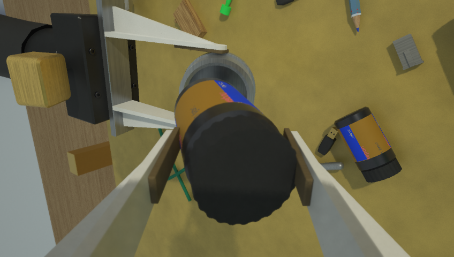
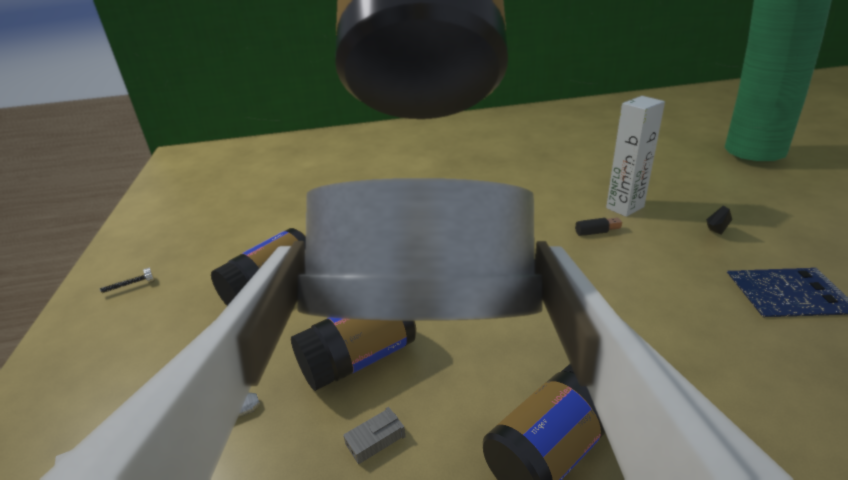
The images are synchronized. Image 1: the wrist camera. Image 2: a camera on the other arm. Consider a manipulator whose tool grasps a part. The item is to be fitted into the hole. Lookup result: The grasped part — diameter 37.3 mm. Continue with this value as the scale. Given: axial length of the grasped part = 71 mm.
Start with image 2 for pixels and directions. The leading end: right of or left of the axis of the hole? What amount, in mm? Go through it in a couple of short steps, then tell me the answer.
Leading end at (422, 76), hole at (420, 198)
Gap along the axis ≈ 26.3 mm
Pushed straight in, it lands at (422, 196)
Its miss has a component of 1.8 px right
Scale that way ≈ 4.62 px/mm
Offset = 1.8 / 4.62 = 0.4 mm
Answer: right, 0.4 mm

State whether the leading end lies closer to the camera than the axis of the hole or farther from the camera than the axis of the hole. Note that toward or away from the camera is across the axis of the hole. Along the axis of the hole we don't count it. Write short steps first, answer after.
Image 2: leading end at (422, 76), hole at (420, 198)
Image 1: leading end at (208, 110), hole at (216, 96)
Let g be the gap along the axis, d the offset away from image 2's camera, and s the offset to the right in image 2
s ≈ 0.4 mm
In image 2 it looks 26.3 mm out along the axis: 0.99 g - 0.14 d = 26.3
In image 1 it looks -2.1 mm across the axis (right is positive): 0.97 d + 0.23 s = -2.1
Solving: g = 26.2 mm, d = -2.3 mm
Answer: closer

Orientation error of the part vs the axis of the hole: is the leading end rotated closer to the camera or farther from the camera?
closer
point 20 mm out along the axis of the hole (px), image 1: (213, 106)
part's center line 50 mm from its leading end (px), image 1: (231, 151)
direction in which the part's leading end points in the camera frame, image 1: [-0.24, -0.37, 0.90]
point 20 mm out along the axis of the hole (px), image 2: (420, 108)
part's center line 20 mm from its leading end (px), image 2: (420, 4)
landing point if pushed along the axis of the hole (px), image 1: (212, 97)
